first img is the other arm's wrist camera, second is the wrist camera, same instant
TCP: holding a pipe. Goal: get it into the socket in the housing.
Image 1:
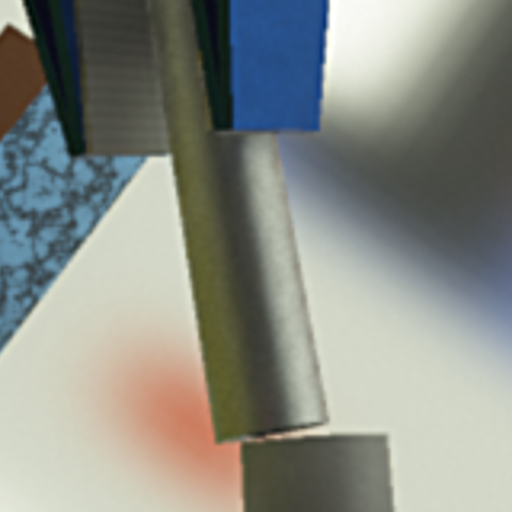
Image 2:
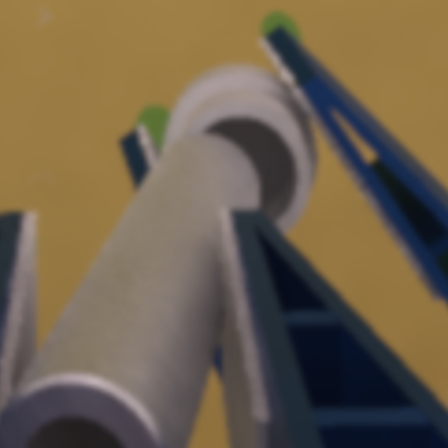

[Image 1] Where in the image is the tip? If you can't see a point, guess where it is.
(272, 432)
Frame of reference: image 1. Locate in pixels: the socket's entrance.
(314, 438)
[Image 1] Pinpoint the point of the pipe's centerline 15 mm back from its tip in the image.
(247, 283)
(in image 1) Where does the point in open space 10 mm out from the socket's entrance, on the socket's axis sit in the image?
(307, 335)
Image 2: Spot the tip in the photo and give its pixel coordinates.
(204, 190)
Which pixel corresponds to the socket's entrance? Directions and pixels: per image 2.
(241, 174)
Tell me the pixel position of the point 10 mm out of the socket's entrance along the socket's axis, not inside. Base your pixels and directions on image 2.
(242, 193)
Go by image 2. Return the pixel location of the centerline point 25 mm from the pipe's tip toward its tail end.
(171, 266)
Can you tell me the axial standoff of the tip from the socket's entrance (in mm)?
0.8
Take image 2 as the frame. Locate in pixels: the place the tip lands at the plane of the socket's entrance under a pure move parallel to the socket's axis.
(204, 189)
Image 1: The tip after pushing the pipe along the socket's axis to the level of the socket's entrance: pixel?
(273, 441)
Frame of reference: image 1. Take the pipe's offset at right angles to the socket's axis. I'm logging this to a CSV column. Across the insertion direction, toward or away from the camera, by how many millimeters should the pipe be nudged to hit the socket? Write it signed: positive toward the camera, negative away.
1.0
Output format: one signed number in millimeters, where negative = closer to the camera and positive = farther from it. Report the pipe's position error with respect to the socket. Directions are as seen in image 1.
1.0
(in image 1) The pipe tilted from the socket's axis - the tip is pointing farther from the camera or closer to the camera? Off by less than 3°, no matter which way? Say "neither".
neither
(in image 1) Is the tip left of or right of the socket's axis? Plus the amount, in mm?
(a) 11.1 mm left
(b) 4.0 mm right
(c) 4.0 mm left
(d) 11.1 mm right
c
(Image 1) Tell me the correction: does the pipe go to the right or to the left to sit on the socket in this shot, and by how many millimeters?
To the right, 4.0 millimeters
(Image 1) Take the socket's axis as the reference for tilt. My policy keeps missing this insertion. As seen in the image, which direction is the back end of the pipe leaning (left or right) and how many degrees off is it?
Left, 7 degrees
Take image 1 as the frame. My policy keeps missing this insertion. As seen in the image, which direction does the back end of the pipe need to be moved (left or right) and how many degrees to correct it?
Right, 7 degrees
